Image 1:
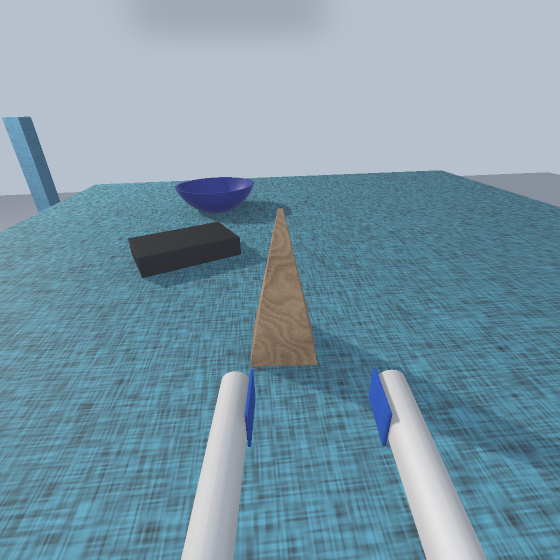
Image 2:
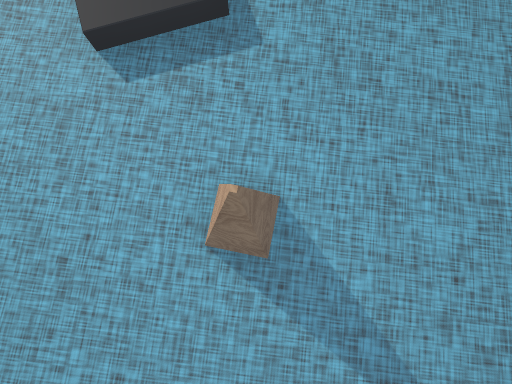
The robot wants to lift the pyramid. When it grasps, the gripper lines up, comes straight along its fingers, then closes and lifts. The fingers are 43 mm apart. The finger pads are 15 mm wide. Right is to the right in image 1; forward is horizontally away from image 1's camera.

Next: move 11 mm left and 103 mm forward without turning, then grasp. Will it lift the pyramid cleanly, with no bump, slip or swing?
Yes.

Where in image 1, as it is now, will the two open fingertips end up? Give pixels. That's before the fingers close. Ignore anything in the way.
(249, 264) and (314, 263)

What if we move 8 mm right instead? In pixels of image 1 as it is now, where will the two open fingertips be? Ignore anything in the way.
(276, 383) and (392, 382)

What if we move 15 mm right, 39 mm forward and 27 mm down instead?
(291, 364) and (374, 363)
